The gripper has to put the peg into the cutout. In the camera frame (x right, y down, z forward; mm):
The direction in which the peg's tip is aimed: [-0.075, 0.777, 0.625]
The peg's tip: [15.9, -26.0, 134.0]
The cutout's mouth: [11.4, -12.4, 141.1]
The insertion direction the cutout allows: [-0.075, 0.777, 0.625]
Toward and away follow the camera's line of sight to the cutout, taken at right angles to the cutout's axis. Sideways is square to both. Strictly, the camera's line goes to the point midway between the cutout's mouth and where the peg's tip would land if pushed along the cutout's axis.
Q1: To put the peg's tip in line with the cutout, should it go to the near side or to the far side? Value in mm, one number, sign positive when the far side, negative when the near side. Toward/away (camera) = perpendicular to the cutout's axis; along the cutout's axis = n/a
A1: -4
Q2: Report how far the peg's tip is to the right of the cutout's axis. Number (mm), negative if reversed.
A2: +3
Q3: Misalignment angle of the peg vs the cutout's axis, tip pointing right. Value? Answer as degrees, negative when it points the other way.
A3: 0
